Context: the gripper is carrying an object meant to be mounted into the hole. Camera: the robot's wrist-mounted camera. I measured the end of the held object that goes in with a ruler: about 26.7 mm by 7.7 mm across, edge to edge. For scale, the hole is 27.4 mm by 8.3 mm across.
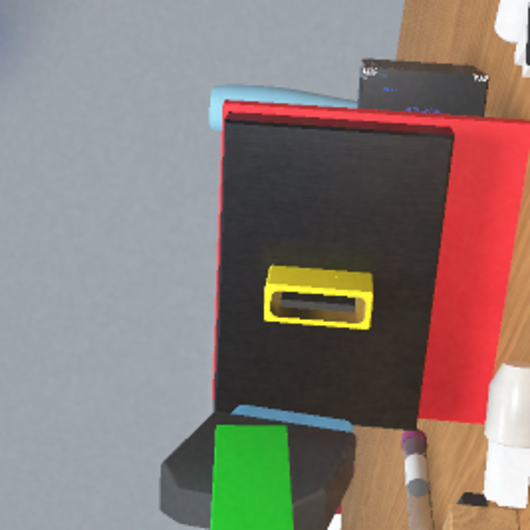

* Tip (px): (293, 428)
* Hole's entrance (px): (317, 307)
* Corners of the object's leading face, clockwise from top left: (236, 403), (354, 421), (352, 454), (234, 435)
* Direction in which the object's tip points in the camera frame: [0.29, -0.19, 0.94]
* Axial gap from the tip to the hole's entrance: 68.1 mm
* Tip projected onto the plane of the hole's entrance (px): (307, 305)
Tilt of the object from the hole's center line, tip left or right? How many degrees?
12 degrees right
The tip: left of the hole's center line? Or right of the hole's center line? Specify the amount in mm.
3.0 mm left
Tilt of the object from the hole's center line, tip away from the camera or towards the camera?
Away
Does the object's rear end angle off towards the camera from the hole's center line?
Yes
